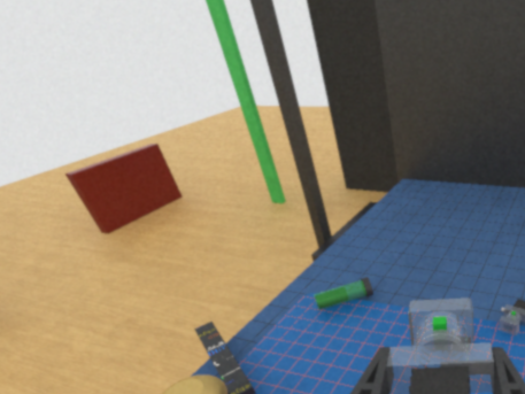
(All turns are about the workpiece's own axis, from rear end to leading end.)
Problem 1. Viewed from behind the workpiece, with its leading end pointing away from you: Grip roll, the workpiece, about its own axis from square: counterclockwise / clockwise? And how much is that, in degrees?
counterclockwise, 3°
